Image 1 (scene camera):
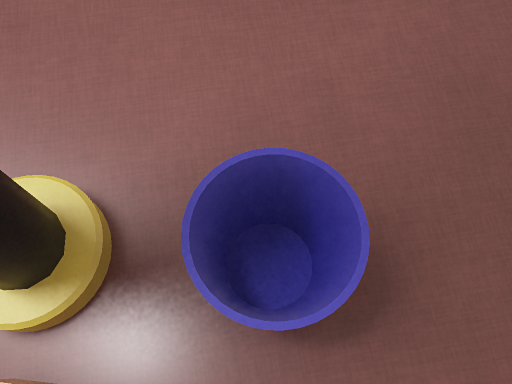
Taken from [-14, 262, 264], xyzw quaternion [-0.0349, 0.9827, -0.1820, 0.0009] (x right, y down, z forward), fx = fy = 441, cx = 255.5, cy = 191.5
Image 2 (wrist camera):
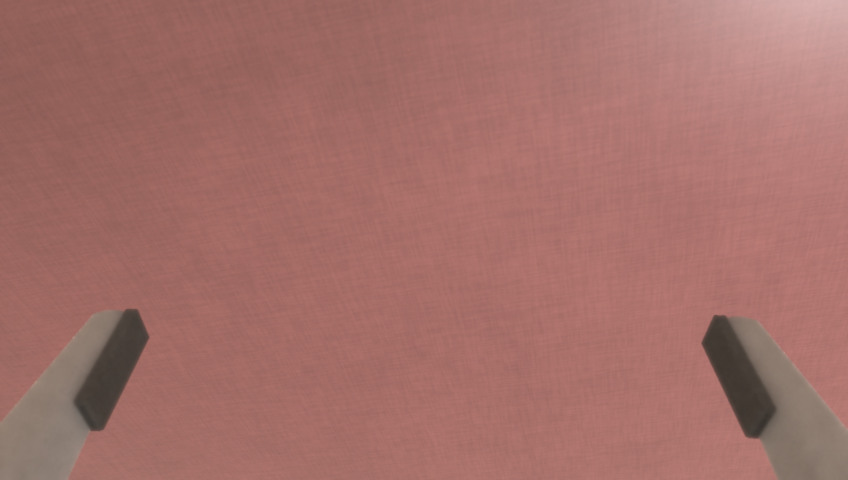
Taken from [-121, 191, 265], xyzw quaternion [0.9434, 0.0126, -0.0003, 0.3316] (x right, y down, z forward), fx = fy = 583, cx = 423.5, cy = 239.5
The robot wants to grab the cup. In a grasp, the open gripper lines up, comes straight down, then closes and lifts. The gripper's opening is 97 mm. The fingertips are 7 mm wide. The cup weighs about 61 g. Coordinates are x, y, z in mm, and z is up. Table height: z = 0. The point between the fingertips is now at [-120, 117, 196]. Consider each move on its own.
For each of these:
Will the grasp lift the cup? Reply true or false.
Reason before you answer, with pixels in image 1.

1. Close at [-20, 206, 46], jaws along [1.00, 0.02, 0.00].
Open fingertips: [175, 239] and [367, 249]
Their height above the table: 46 mm
Way in: clear.
The fingers overlap it by 30 mm from their tips.
Width at the pads: 78 mm
Once gripped, the pads press on it about 5° from head-on.
Weight: about 61 g
Center of mass: [271, 253], 2 mm horizontally from the middle of where it's gripped
The pads can hold that.
Answer: true

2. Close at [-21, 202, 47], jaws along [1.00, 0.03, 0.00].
Open fingertips: [178, 232] and [368, 240]
Their height above the table: 47 mm
Way in: clear.
The fingers overlap it by 29 mm from their tips.
Width at the pads: 78 mm
Once gripped, the pads press on it about 10° from head-on.
Weight: about 61 g
Center of mass: [271, 253], 6 mm horizontally from the middle of where it's gripped
The pads can hold that.
Answer: true
